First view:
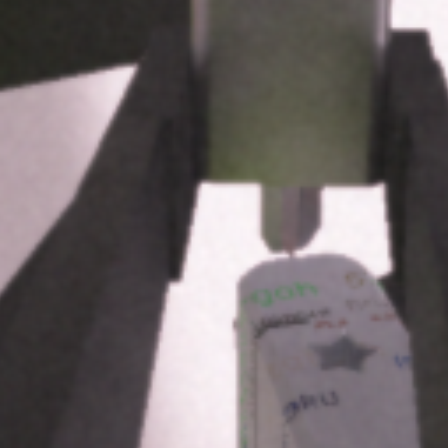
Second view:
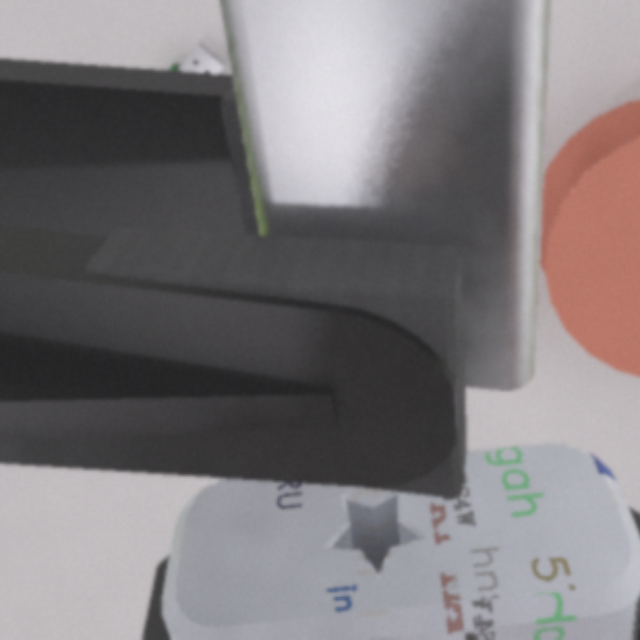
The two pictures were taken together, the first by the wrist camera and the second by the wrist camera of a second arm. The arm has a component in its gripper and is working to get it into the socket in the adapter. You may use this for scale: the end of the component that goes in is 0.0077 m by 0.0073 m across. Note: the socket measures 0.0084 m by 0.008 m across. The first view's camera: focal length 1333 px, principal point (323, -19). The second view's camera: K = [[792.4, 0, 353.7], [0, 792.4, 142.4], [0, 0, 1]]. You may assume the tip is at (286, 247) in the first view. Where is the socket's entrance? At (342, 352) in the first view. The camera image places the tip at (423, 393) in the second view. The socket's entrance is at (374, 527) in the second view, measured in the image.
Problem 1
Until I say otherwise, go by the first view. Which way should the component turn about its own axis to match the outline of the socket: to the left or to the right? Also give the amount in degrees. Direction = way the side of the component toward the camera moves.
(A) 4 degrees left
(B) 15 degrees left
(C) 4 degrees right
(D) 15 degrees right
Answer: D
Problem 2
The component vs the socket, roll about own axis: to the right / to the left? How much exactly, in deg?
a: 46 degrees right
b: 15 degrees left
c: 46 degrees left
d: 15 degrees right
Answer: b
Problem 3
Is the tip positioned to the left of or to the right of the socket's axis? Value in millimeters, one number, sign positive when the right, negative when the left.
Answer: -6.7
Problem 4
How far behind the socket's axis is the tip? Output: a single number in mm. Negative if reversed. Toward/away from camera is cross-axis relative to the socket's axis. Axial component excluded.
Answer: 4.4
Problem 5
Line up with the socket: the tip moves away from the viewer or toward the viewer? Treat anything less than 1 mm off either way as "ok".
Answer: Toward
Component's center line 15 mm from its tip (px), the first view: (290, 129)
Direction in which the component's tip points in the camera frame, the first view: [-0.03, 0.96, 0.29]
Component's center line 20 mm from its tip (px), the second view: (414, 220)
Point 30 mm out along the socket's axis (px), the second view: (341, 277)
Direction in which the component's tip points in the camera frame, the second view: [0.08, 0.86, 0.50]
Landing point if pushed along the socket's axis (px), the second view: (429, 473)
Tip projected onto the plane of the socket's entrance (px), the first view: (286, 330)
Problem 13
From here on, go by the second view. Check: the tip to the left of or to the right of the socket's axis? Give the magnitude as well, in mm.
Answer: Right, 5.9 mm
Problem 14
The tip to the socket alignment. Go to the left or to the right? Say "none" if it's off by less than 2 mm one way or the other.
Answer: Left
